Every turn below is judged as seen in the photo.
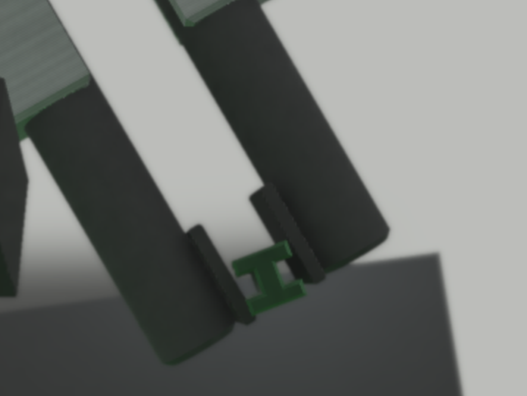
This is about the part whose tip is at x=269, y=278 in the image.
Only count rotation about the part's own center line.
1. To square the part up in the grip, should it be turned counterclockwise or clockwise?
counterclockwise
